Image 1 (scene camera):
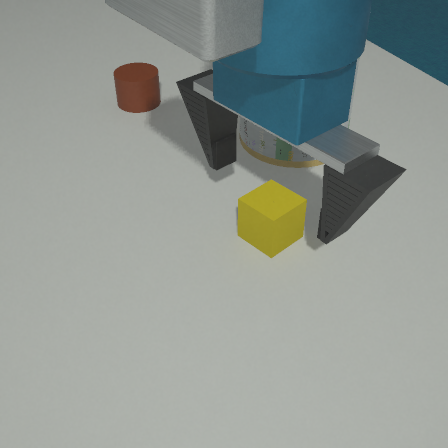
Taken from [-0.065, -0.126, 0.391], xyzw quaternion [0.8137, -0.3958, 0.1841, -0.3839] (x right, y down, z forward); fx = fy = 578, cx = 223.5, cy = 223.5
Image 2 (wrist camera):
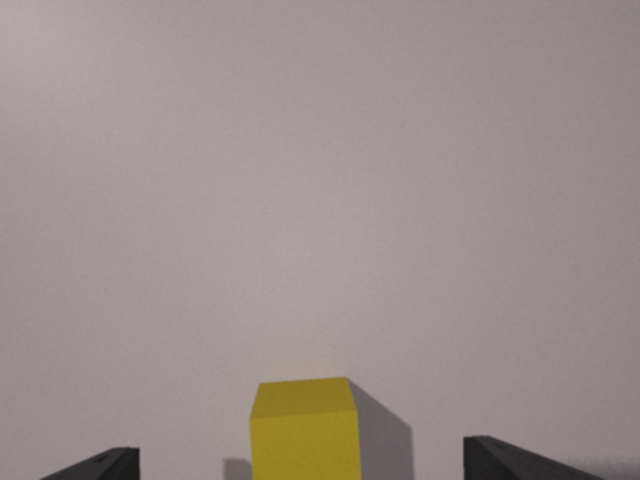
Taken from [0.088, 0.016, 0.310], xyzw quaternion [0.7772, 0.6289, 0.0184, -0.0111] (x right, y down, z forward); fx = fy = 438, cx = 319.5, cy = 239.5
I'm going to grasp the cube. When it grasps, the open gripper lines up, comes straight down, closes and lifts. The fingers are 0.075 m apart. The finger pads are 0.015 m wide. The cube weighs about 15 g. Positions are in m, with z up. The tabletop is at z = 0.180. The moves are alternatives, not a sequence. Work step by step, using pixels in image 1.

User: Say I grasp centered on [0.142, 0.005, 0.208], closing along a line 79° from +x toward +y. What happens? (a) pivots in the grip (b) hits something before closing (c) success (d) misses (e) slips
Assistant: Open fingertips: [226, 166] and [326, 231]
Their height above the table: 0.028 m
Way in: clear.
Between the pads: nothing. They close 0.002 m short of it.
Answer: d

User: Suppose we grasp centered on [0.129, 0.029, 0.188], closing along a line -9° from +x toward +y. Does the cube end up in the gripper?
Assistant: Open fingertips: [170, 250] and [271, 192]
Their height above the table: 0.008 m
Way in: clear.
The fingers overlap it by 0.017 m from their tips.
They only catch its edge, so the first finger pushes it aside.
Answer: No

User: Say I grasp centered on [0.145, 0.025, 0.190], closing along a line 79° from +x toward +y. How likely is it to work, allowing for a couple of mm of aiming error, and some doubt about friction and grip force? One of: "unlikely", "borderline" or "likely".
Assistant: Open fingertips: [204, 177] and [294, 239]
Their height above the table: 0.010 m
Way in: clear.
The fingers overlap it by 0.016 m from their tips.
Width at the pads: 0.025 m
Once gripped, the pads press on it head-on.
Weight: about 15 g
Center of mass: [271, 218], 0.001 m horizontally from the middle of where it's gripped
The pads can hold that.
Answer: likely
